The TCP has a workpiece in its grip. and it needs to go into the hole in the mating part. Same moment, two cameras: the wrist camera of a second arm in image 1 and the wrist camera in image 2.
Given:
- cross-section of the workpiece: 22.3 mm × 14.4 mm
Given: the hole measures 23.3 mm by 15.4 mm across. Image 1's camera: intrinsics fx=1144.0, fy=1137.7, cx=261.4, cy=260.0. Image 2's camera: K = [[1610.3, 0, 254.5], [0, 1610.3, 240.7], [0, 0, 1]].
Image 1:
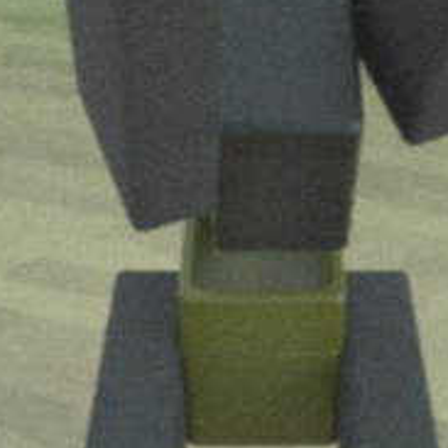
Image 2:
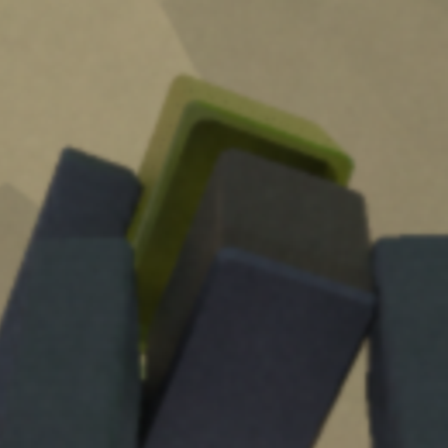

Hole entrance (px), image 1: [261, 223]
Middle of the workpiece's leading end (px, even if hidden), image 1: [279, 171]
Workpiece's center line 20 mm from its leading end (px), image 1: [283, 42]
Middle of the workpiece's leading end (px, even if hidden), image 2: [254, 267]
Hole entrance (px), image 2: [227, 250]
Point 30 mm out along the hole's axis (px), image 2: [258, 329]
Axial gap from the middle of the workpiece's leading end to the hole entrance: 7 mm
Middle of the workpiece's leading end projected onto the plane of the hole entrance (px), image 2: [247, 251]
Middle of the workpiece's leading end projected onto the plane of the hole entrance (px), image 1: [278, 220]

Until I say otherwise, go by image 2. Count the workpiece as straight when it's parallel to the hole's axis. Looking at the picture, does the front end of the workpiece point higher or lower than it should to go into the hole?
higher

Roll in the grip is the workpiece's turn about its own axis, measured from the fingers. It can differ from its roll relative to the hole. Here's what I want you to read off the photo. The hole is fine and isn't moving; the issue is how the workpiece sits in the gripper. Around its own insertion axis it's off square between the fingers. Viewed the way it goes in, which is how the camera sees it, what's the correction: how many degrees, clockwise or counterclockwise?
21 degrees counterclockwise

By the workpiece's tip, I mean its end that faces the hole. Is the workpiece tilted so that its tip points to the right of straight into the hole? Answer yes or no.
yes

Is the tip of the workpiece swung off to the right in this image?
Yes.

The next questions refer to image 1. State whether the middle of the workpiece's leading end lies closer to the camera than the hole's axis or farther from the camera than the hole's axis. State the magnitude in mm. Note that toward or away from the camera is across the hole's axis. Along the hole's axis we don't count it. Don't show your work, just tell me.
Farther, 1 mm

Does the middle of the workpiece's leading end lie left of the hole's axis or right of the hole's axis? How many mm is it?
Right, 2 mm

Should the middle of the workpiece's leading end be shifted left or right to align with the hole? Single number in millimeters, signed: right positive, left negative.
-2
